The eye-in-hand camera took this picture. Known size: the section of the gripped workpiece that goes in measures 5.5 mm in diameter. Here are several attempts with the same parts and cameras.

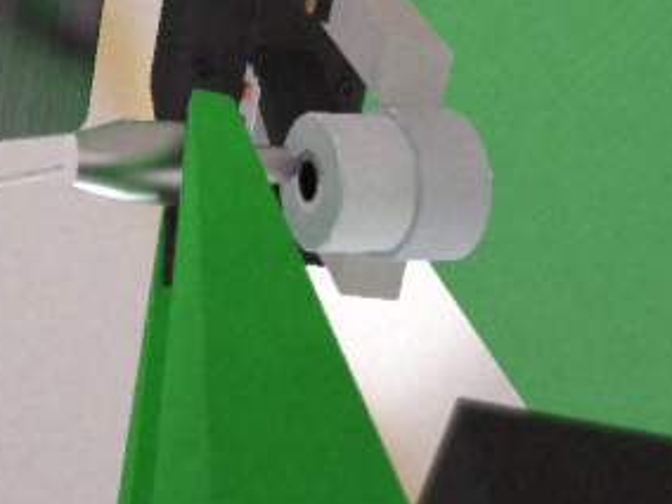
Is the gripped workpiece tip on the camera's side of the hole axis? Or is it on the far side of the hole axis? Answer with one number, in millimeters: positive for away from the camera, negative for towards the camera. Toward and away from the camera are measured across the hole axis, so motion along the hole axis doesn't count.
4
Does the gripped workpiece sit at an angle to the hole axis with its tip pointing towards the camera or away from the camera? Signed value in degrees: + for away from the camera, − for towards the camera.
0
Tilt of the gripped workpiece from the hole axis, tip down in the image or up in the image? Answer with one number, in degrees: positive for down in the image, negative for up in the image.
0
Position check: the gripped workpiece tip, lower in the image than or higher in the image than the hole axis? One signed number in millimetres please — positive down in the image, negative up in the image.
-2

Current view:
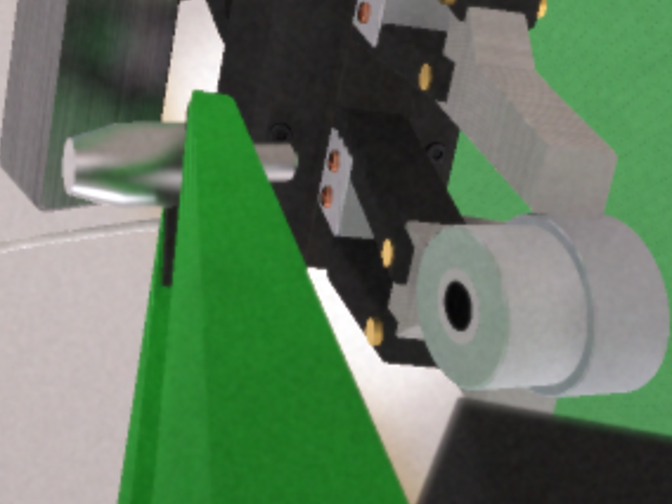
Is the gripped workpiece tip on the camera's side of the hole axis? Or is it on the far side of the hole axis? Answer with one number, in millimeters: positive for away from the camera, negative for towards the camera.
24
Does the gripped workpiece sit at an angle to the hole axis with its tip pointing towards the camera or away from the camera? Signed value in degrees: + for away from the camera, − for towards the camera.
-2
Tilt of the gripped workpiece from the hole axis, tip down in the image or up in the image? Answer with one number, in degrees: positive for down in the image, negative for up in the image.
-2
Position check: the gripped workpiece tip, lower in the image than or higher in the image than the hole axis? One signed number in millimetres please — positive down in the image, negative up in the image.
-19

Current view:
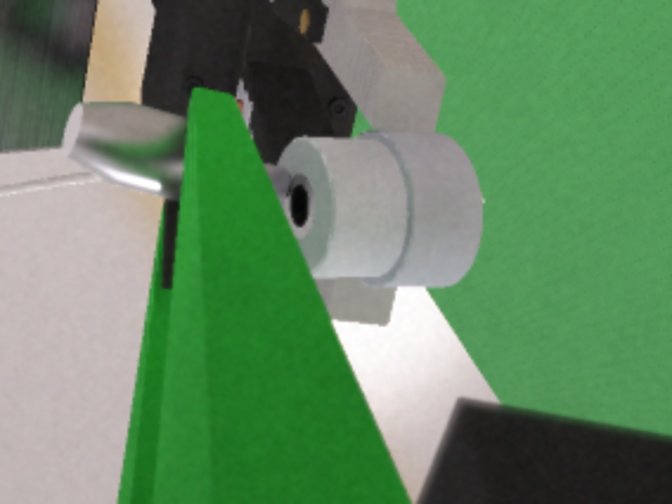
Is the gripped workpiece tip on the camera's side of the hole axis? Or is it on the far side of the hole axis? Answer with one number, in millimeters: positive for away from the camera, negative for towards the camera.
3
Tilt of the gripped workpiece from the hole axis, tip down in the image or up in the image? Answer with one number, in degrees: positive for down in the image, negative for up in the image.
12
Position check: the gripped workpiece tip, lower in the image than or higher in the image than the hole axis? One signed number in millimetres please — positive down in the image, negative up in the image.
-3

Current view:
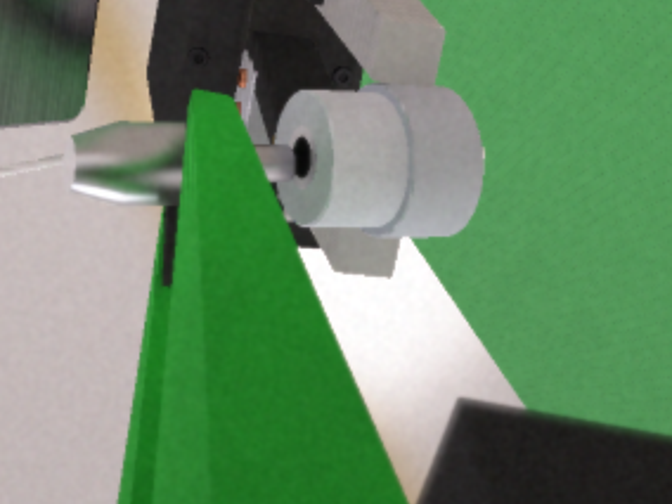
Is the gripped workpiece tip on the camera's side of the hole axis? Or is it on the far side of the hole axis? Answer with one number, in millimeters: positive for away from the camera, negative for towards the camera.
3
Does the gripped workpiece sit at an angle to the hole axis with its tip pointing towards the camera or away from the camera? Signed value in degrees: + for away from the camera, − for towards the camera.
-2
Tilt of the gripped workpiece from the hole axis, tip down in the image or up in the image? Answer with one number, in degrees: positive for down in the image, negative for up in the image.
-1
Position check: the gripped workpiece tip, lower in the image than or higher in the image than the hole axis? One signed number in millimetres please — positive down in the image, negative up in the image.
1
